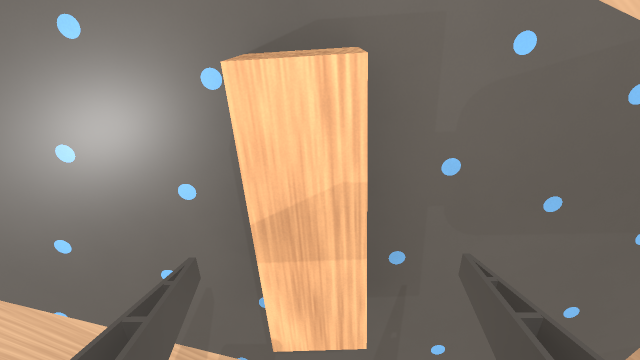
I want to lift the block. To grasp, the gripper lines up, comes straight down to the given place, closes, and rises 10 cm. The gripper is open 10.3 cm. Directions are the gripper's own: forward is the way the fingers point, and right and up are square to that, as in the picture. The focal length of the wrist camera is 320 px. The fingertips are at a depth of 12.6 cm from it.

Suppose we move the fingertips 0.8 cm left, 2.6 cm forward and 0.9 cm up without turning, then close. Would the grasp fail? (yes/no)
no

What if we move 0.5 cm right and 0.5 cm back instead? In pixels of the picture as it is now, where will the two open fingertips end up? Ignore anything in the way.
[206, 276] and [478, 272]

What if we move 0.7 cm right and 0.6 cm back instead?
[211, 278] and [485, 274]

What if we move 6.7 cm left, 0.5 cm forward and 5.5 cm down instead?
[87, 350] and [297, 349]

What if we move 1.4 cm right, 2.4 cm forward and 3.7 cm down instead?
[256, 292] and [459, 290]

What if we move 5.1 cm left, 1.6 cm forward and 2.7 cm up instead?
[75, 191] and [327, 186]
